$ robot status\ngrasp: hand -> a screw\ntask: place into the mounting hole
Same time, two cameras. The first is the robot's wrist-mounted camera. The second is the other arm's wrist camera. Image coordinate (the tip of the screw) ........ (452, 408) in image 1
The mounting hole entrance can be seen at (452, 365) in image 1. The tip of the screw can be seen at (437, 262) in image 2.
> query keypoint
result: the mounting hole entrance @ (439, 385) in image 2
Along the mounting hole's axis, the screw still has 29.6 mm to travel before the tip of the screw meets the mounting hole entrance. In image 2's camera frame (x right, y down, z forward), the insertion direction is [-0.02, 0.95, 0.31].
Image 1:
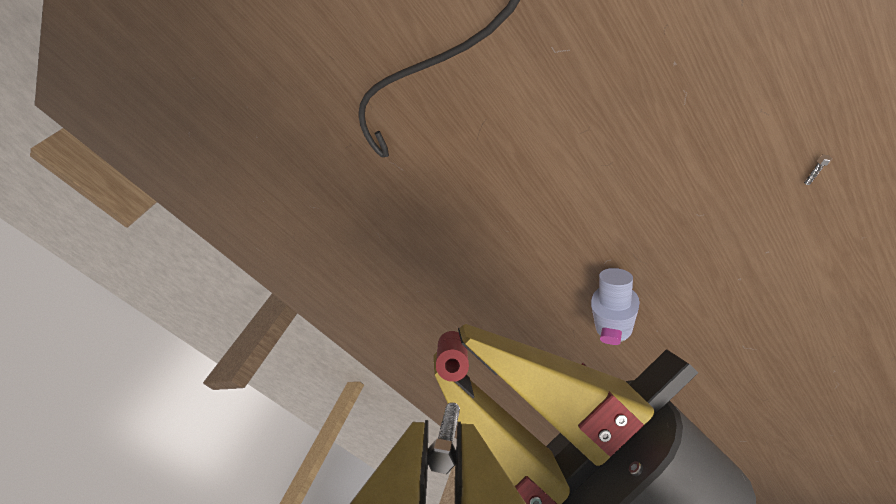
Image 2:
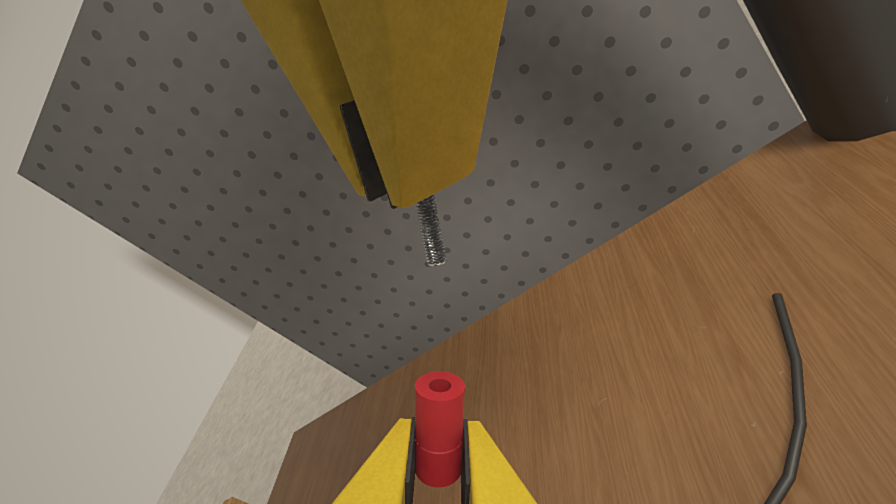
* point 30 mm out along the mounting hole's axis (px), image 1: (452, 403)
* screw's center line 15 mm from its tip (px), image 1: (444, 443)
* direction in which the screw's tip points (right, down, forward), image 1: [0.15, -0.23, 0.96]
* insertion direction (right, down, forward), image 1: [0.02, -0.10, 0.99]
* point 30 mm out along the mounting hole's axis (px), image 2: (442, 259)
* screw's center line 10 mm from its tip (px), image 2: (428, 215)
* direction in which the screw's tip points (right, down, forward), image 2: [0.17, 0.94, 0.30]
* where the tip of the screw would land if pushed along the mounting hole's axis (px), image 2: (435, 387)
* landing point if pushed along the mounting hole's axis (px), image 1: (452, 369)

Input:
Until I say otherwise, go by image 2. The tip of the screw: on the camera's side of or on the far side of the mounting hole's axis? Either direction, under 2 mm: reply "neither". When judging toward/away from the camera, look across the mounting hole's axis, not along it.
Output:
neither

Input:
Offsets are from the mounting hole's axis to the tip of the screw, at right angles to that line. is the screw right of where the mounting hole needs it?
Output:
no

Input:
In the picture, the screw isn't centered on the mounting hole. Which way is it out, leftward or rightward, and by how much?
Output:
Leftward, 1 mm

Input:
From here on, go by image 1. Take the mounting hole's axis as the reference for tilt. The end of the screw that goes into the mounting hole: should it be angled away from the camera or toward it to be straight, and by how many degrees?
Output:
Away from the camera, 8°

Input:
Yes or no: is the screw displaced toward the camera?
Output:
No

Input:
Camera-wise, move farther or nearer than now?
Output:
Nearer
